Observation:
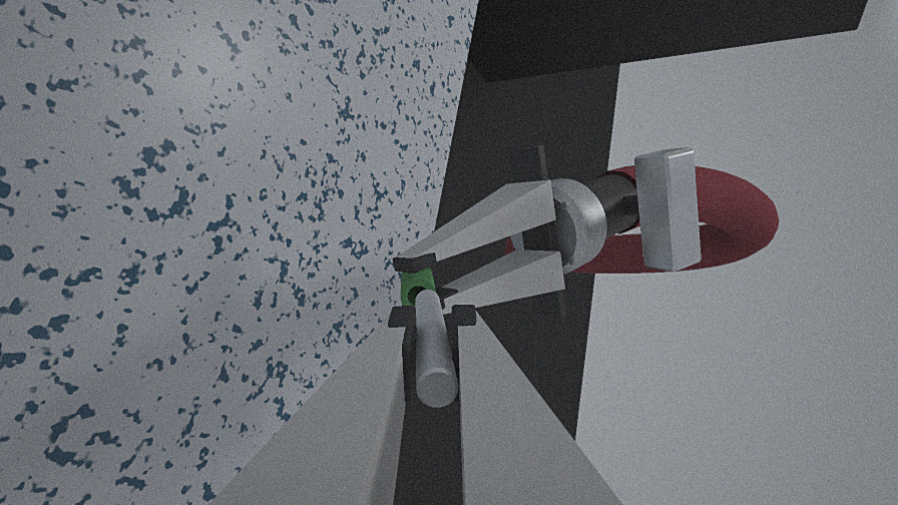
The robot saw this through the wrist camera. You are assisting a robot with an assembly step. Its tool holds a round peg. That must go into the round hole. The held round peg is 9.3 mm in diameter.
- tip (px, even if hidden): (427, 301)
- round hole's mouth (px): (418, 296)
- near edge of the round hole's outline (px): (417, 285)
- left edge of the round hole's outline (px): (407, 297)
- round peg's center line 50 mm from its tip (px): (432, 345)
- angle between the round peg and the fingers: 9°
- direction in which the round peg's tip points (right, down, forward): [-0.07, -0.15, 0.99]
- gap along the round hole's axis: 32 mm
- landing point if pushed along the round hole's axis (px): (424, 279)
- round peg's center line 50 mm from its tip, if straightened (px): (434, 354)
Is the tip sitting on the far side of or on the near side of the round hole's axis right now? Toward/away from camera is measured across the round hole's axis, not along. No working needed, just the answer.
near side
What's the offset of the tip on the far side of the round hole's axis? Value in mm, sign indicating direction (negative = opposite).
-7
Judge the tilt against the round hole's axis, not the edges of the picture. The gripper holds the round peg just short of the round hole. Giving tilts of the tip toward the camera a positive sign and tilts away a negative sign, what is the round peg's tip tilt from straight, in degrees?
-3°
